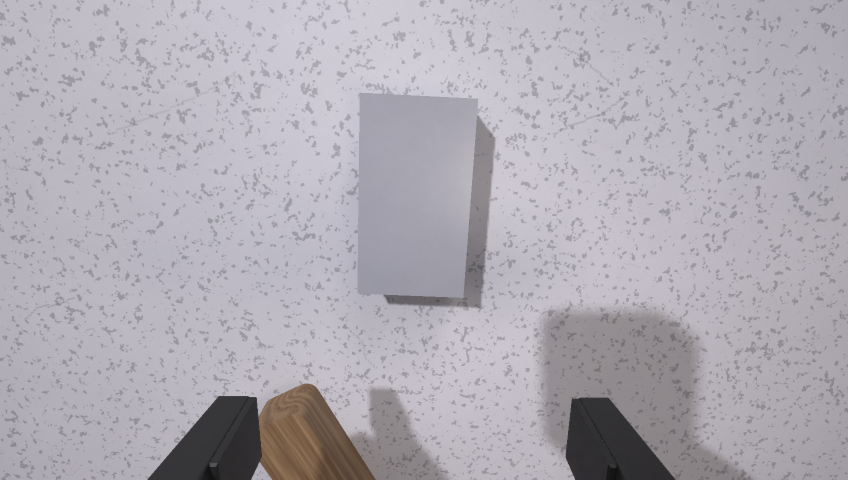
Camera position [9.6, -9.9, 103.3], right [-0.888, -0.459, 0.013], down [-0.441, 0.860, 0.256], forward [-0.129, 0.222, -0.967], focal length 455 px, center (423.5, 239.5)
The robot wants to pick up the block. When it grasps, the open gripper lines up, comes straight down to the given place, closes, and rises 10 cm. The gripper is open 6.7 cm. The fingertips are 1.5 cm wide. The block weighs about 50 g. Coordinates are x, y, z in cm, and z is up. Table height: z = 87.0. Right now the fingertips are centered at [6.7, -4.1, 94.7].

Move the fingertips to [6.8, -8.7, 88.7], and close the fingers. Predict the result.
A finger hits the block on the way in.

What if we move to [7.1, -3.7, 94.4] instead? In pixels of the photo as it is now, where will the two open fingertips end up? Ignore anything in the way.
[240, 421] and [536, 422]

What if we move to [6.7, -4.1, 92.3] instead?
[288, 365] and [537, 367]

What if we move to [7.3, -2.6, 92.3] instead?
[248, 402] and [492, 403]

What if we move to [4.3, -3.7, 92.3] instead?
[362, 415] and [602, 416]

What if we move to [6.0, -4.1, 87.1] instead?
[344, 302] and [519, 303]
